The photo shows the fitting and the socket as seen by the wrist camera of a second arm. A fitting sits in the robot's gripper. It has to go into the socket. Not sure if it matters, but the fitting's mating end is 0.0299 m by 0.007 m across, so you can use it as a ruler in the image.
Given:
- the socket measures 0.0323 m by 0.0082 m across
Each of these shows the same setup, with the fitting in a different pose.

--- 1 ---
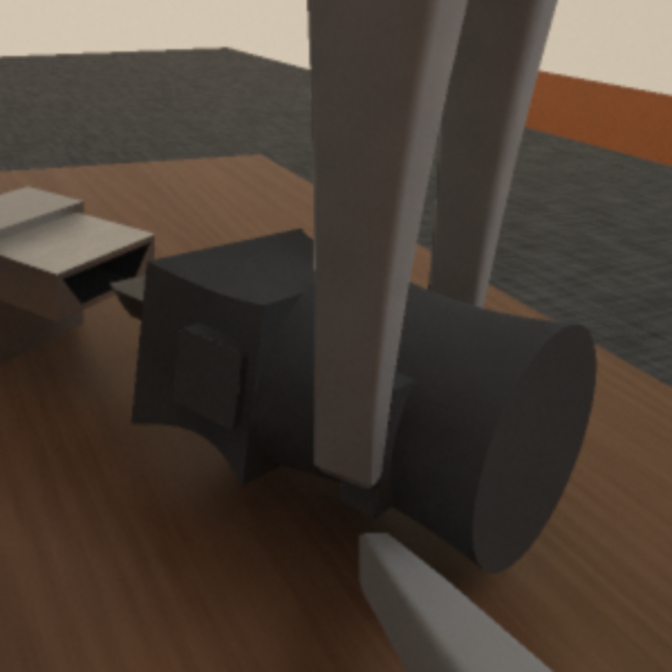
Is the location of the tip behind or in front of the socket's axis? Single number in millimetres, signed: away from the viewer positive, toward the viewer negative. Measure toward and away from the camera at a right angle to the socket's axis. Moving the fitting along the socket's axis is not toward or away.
-0.6

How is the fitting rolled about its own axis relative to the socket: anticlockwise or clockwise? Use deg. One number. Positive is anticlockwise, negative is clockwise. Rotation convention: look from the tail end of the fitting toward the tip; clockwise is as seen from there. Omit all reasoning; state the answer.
-6.2

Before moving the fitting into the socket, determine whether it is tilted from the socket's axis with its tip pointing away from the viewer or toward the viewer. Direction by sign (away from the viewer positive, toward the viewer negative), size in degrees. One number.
4.9

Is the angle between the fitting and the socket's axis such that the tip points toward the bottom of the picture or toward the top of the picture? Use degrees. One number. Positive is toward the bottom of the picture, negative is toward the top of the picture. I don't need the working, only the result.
-3.0

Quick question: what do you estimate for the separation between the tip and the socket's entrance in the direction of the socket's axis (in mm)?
11.4

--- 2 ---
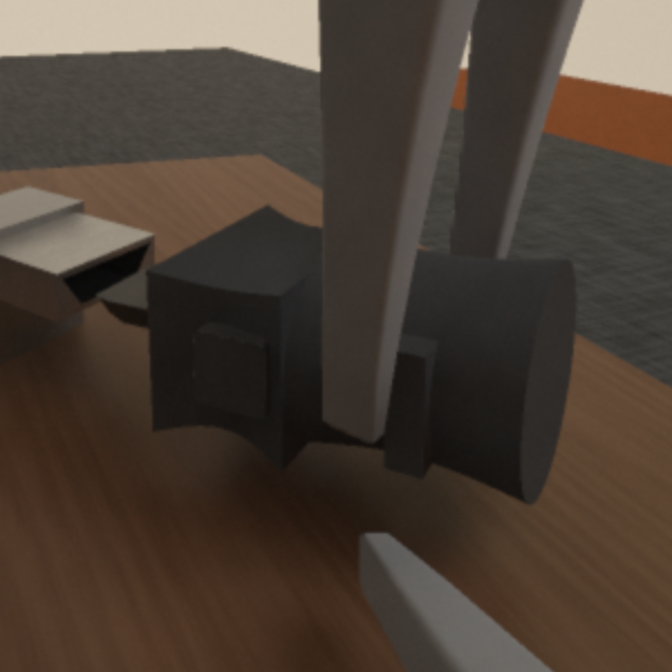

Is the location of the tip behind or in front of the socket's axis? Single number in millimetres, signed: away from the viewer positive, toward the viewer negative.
-3.7

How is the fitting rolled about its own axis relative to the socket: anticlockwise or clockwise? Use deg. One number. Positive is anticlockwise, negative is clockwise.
0.0

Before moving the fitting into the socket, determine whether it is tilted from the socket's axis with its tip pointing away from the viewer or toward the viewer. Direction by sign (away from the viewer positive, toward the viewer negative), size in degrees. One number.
-2.4

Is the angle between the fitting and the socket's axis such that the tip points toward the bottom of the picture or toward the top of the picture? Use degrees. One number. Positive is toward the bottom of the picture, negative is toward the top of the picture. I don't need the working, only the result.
5.6

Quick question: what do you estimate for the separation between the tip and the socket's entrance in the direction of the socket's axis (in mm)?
9.1

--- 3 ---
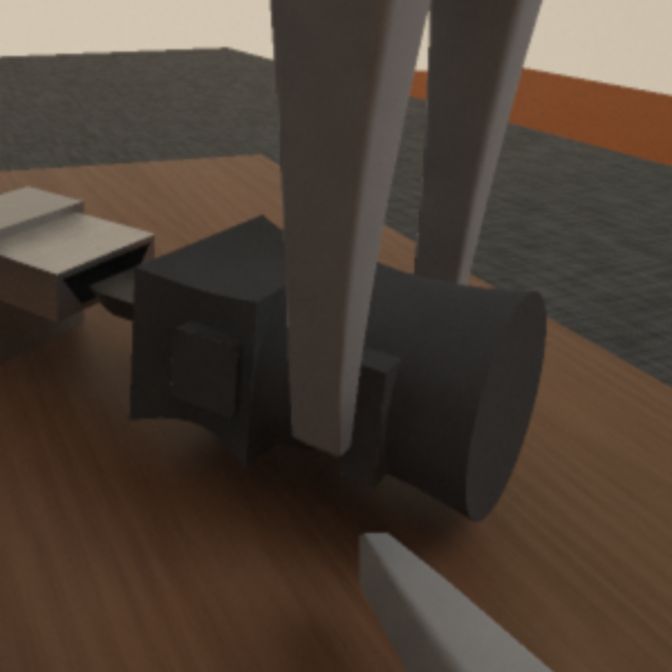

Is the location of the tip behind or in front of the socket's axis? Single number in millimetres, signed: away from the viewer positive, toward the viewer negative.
2.3

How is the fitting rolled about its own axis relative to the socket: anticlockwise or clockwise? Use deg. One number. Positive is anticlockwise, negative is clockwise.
-2.4

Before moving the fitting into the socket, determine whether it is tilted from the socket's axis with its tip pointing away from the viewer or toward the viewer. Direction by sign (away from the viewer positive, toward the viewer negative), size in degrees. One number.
-1.6

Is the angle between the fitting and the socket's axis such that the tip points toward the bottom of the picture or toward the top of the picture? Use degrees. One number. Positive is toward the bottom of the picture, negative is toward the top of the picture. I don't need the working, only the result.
1.0

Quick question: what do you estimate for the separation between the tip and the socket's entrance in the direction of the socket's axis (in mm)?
2.3

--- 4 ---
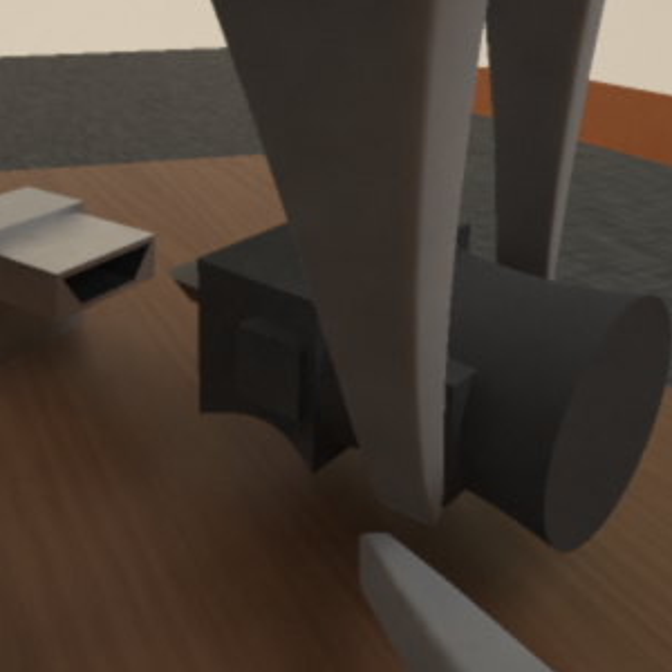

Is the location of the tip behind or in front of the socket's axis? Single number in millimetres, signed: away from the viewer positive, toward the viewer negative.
6.1

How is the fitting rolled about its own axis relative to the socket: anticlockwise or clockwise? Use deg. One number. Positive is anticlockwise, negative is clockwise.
2.8

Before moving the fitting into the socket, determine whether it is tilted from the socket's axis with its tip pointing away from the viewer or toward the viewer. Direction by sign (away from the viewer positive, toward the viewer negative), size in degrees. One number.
7.7

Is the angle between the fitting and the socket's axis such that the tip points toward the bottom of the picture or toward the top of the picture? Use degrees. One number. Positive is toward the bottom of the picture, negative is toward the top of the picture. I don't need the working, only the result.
-3.5

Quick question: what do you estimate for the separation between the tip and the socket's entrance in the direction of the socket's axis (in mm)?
20.6

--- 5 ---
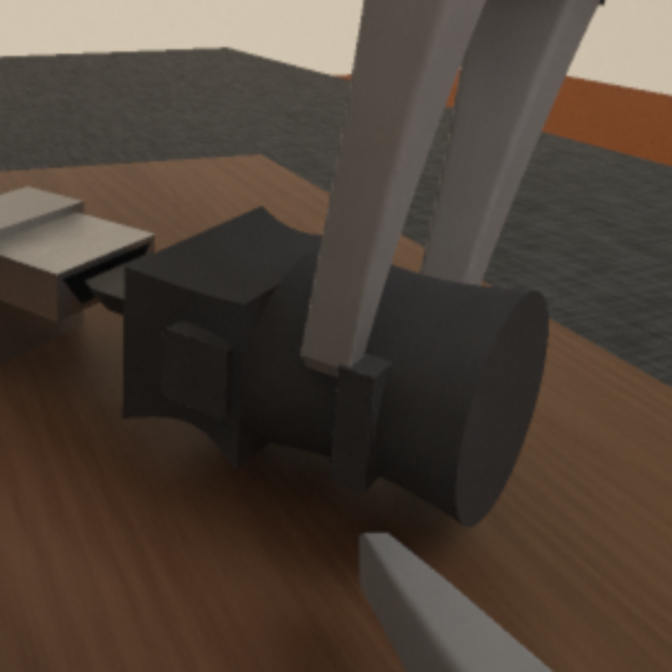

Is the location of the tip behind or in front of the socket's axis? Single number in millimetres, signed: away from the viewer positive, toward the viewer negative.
-0.2

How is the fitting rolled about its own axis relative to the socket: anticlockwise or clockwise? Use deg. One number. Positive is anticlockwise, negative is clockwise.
0.0

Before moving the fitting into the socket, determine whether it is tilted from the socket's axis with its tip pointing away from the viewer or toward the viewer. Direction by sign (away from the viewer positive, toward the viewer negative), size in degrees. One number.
-0.3

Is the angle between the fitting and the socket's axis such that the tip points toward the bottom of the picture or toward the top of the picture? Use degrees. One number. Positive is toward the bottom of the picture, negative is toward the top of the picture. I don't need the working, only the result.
-0.1

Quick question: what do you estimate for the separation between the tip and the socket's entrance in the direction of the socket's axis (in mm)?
2.8

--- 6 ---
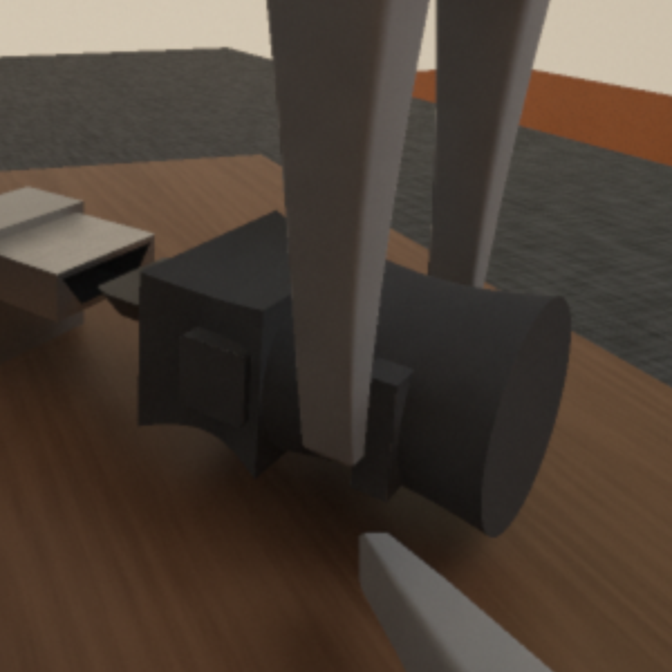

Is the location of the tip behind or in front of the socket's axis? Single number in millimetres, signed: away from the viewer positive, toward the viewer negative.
0.0

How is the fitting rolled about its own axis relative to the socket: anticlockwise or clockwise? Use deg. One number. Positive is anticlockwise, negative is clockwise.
0.0

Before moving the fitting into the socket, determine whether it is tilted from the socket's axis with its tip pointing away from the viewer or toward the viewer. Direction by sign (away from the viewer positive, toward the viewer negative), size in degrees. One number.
0.0

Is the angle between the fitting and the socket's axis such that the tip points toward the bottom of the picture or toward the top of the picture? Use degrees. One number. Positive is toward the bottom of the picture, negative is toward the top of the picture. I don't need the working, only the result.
0.0

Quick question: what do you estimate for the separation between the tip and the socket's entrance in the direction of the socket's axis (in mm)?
6.8

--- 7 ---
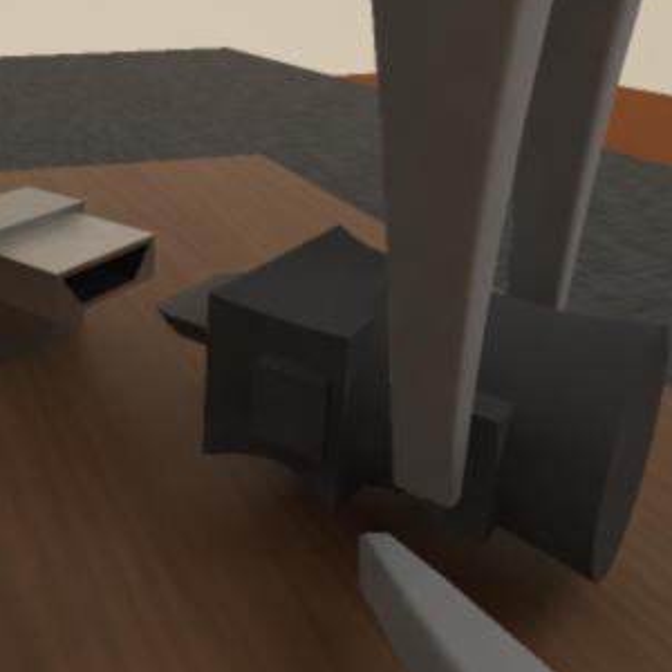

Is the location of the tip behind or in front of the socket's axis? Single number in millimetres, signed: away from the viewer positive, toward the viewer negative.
0.4

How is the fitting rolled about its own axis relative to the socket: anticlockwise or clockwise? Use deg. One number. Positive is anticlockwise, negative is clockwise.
0.0

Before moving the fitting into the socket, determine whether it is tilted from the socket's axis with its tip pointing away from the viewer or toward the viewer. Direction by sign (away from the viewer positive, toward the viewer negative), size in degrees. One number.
0.2

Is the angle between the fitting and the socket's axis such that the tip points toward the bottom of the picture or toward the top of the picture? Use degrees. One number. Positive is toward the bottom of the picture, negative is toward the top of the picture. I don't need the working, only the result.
-0.4

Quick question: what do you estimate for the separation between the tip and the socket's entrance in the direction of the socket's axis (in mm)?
22.5

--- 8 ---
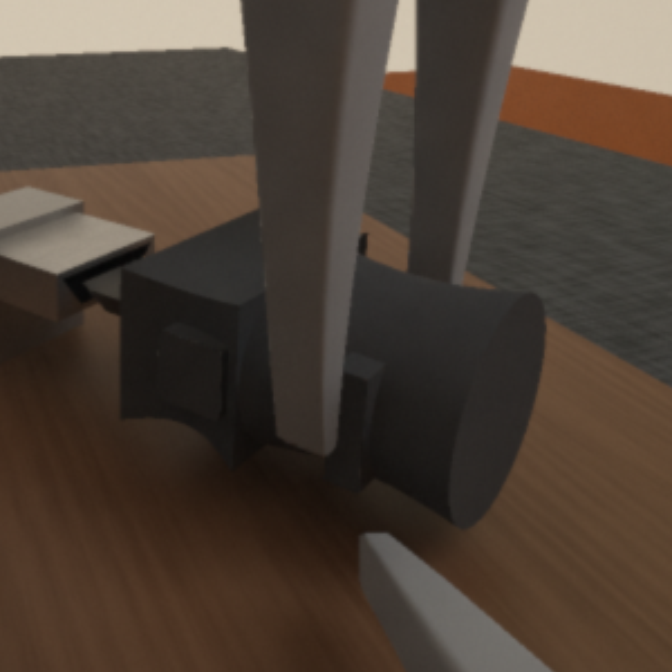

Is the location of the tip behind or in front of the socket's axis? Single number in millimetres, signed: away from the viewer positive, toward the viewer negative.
0.1

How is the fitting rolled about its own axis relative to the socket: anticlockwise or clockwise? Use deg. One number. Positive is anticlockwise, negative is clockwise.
0.0

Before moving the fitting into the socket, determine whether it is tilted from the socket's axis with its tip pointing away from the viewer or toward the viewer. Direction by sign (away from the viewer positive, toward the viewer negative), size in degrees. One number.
0.4

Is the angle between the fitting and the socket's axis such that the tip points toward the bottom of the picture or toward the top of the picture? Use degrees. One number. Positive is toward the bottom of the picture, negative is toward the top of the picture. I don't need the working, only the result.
-0.2

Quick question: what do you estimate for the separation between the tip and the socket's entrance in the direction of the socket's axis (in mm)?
2.3
